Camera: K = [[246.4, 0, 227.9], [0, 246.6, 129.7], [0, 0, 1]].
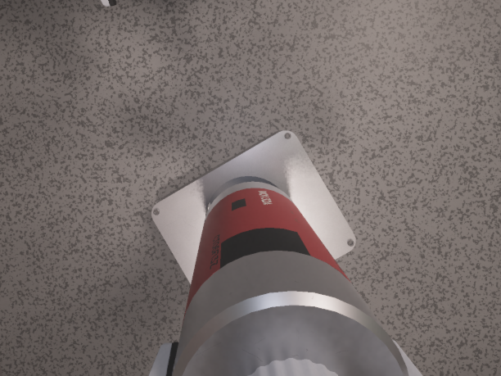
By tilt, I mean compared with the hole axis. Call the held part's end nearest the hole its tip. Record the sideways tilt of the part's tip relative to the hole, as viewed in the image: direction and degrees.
Left, 2°
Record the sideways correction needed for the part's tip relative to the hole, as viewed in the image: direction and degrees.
Right, 2°
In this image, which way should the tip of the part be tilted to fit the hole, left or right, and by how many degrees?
Right, 2 degrees
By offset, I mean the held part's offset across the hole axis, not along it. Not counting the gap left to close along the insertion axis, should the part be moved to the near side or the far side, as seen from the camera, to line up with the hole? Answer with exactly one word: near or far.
far
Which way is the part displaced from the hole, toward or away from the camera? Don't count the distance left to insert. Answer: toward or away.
toward
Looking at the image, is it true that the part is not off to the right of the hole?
No
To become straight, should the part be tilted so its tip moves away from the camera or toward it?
It should be tilted so its tip moves away from the camera.
